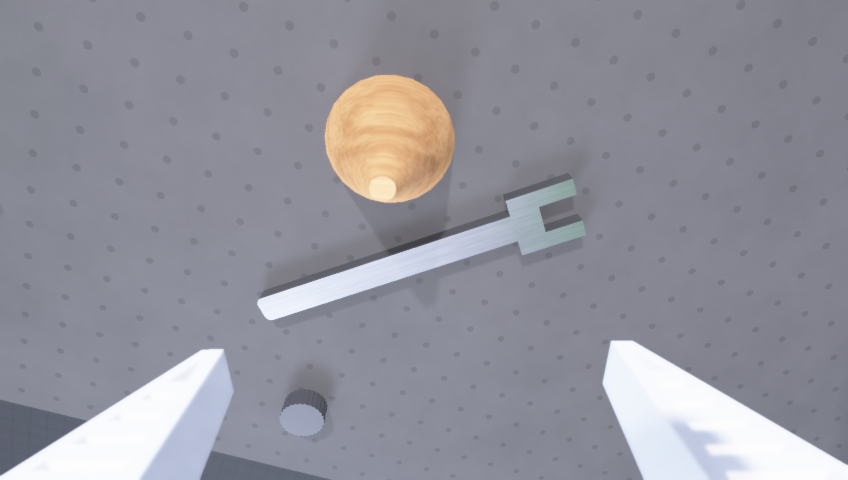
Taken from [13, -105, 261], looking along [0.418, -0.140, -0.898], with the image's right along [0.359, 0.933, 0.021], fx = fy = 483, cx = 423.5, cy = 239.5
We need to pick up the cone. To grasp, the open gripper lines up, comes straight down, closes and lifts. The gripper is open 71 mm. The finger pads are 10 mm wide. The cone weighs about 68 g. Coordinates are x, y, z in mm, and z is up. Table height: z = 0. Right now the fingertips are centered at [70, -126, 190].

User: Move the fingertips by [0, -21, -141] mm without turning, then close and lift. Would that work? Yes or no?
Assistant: Yes

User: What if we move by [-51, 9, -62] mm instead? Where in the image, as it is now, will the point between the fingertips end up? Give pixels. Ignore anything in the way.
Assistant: [376, 47]

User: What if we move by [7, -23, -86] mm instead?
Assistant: [363, 237]
